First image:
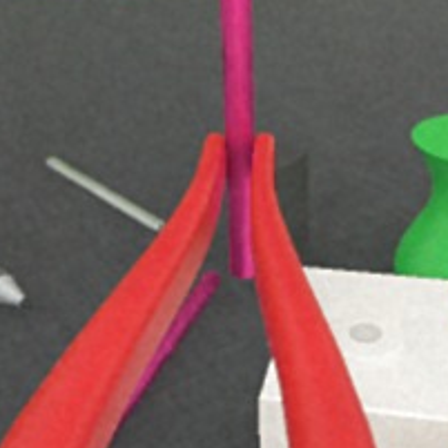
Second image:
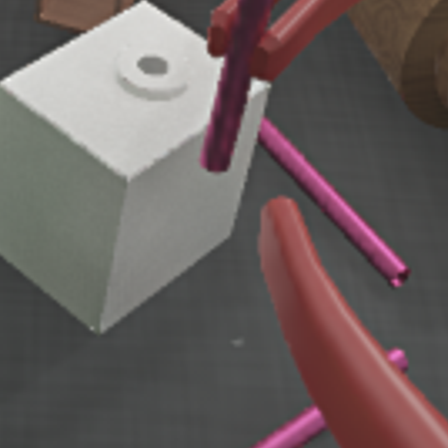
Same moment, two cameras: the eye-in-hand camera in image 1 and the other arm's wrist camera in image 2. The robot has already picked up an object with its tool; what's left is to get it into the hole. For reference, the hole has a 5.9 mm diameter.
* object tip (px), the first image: [243, 270]
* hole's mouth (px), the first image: [365, 332]
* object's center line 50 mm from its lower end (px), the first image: [236, 16]
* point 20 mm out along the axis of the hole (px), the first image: [369, 230]
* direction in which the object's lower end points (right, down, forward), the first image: [0.00, 0.92, 0.40]
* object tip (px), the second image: [214, 162]
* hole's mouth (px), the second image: [153, 65]
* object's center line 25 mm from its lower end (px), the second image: [245, 39]
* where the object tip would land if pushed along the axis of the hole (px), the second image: [212, 171]
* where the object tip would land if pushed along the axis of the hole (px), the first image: [244, 279]

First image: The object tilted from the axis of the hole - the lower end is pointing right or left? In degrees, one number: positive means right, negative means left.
0

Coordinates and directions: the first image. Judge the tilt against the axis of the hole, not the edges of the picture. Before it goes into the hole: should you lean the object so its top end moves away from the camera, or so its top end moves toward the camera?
away

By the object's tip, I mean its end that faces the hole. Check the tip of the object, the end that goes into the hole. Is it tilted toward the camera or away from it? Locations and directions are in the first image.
Away from it

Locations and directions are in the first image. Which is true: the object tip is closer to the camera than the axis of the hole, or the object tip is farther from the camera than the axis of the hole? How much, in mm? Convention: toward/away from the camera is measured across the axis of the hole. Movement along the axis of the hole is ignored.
farther, 16 mm

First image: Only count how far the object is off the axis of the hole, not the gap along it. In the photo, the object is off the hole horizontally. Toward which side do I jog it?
The right side

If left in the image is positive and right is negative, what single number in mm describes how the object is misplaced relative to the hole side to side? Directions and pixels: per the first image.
+22 mm

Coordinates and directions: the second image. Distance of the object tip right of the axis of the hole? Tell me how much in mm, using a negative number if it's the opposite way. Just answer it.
14

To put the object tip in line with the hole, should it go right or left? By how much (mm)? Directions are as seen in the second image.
left, 14 mm
